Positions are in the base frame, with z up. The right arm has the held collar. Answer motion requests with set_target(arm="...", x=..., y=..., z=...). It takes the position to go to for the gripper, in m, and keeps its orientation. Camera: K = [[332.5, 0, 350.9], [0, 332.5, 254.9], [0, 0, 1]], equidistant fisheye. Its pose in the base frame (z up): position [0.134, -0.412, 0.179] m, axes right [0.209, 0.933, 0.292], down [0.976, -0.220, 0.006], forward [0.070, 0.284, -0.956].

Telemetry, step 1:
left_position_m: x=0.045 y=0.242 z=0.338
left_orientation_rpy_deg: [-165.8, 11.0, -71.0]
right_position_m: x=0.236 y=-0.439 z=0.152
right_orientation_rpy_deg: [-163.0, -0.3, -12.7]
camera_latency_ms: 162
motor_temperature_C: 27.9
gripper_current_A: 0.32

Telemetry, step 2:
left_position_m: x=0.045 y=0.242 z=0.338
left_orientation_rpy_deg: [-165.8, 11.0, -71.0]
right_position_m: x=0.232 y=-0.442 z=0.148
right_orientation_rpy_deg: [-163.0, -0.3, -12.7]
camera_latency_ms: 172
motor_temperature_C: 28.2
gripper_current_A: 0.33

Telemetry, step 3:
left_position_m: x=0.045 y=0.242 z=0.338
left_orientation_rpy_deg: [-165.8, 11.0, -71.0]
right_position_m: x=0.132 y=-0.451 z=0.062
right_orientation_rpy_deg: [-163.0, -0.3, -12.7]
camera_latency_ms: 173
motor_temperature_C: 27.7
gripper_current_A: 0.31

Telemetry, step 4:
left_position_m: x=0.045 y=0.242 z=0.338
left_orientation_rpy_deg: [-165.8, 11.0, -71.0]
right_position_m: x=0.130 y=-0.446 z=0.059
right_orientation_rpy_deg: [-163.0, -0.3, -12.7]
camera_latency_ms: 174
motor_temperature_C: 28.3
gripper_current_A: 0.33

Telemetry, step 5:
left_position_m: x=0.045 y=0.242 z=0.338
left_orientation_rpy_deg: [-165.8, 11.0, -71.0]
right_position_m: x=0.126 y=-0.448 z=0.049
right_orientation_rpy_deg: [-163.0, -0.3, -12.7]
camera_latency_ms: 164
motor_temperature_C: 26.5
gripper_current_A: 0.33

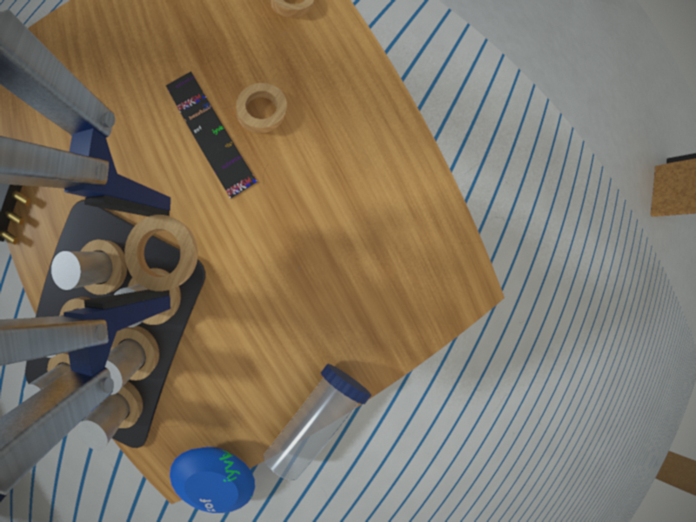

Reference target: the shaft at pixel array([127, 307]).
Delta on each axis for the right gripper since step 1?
x=-0.110 y=-0.009 z=-0.103
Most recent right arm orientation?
[-163.0, -0.3, -12.7]
